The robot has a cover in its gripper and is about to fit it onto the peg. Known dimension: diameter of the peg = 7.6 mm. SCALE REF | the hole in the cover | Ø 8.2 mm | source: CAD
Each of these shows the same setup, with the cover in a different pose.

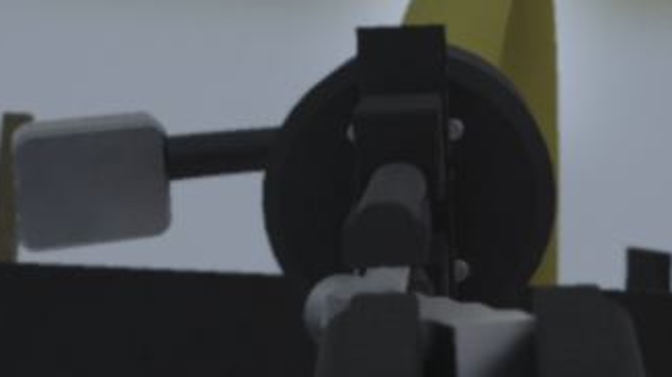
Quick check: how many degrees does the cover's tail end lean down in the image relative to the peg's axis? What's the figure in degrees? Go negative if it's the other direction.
-9.4
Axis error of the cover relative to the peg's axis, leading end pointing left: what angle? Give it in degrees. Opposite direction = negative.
+19.1
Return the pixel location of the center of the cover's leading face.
[341, 312]
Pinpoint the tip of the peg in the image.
[381, 296]
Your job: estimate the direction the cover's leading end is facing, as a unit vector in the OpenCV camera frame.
[-0.34, 0.19, 0.92]

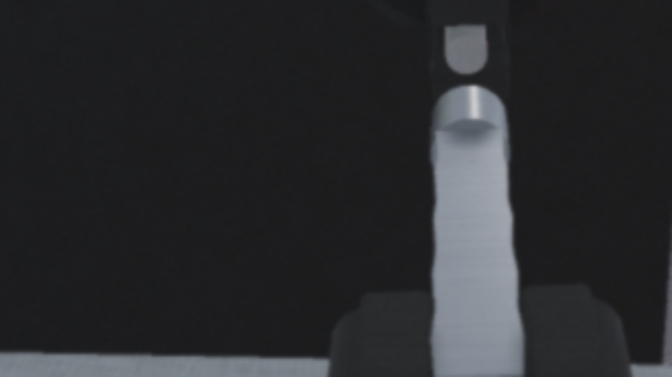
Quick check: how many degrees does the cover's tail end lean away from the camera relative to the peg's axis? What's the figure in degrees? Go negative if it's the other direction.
0.0
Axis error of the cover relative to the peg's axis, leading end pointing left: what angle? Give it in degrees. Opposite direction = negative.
0.0
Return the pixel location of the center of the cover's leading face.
[468, 119]
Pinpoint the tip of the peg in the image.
[466, 54]
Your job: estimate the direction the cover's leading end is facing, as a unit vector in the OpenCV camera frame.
[-0.03, -0.31, 0.95]

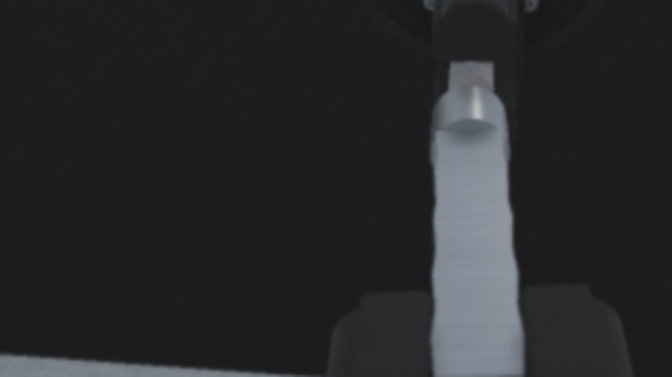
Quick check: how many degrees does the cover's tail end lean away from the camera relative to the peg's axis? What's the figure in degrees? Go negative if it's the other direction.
0.0
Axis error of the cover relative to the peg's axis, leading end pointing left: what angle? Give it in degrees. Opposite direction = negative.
+2.3
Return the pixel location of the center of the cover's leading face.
[468, 119]
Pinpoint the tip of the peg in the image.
[470, 94]
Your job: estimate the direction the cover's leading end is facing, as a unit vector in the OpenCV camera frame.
[-0.03, -0.31, 0.95]

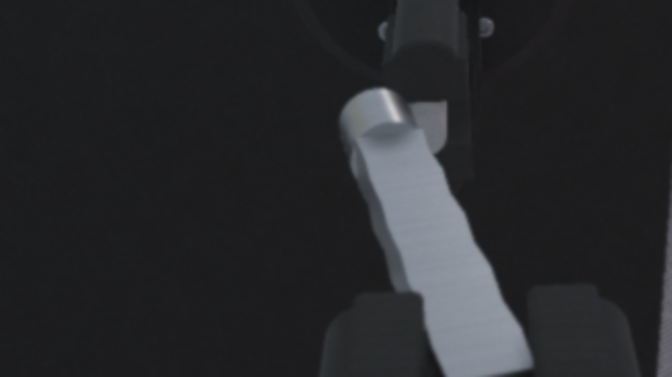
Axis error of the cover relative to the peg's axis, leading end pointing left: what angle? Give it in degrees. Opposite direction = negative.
+13.2
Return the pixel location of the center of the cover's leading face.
[375, 122]
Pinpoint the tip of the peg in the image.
[423, 135]
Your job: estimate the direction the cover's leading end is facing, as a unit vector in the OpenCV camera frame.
[-0.25, -0.31, 0.92]

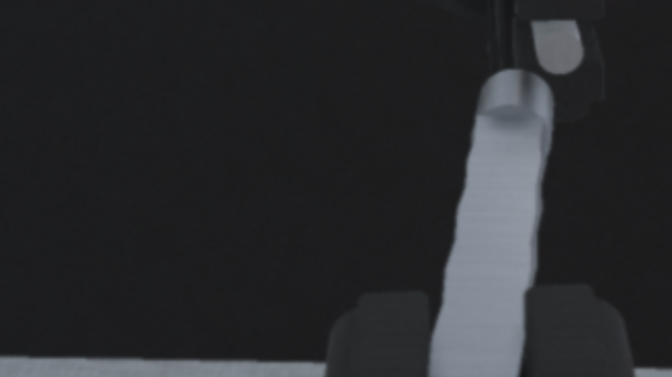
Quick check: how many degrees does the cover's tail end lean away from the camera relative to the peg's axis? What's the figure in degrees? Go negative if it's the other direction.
+1.2
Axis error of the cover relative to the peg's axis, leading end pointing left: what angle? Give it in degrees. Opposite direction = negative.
-7.0
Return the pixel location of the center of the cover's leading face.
[516, 102]
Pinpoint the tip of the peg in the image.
[560, 53]
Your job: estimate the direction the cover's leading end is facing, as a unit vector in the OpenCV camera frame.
[0.09, -0.36, 0.93]

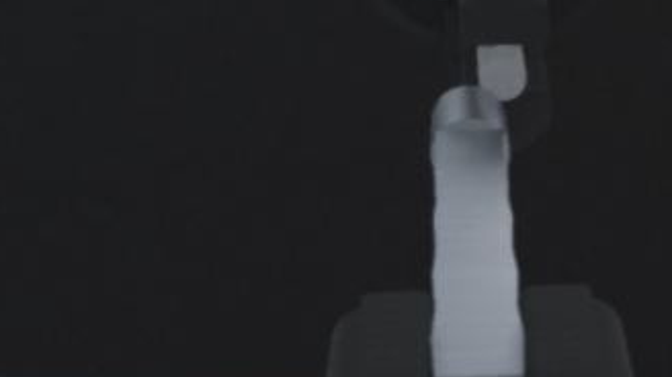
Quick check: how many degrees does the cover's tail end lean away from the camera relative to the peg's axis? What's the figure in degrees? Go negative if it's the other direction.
0.0
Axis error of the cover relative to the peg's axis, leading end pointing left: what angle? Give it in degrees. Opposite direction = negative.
0.0
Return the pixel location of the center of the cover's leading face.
[468, 119]
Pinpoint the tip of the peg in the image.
[502, 79]
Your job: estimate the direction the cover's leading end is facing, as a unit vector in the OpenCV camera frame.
[-0.03, -0.31, 0.95]

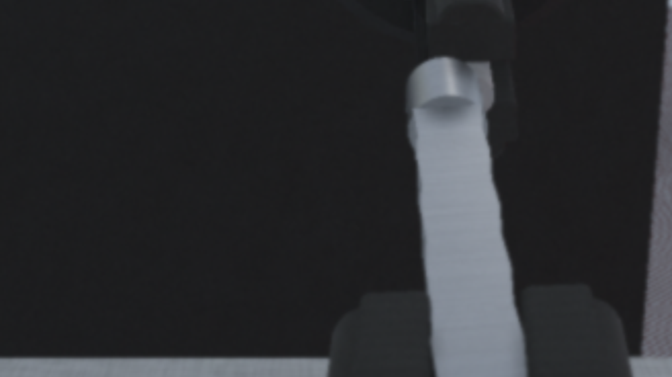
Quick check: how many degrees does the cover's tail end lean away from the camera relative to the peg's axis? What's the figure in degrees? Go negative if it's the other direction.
+2.7
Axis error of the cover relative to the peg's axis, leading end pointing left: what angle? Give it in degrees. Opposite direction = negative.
+1.7
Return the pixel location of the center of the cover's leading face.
[443, 90]
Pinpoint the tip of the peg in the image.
[471, 96]
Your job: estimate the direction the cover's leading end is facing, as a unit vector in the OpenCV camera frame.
[-0.09, -0.39, 0.92]

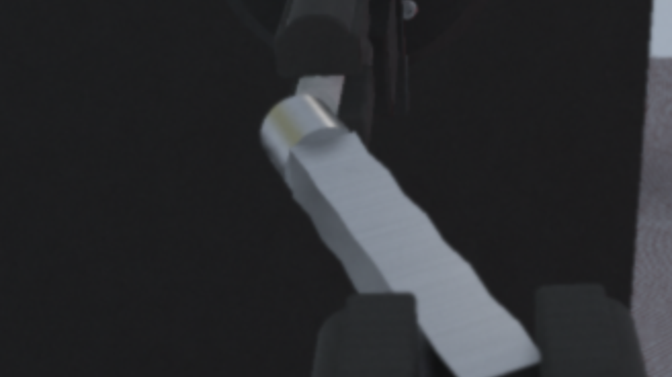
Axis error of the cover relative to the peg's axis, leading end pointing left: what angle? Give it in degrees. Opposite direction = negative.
+24.0
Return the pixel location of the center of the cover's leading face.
[297, 129]
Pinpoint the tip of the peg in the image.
[314, 109]
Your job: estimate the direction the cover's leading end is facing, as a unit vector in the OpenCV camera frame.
[-0.44, -0.30, 0.85]
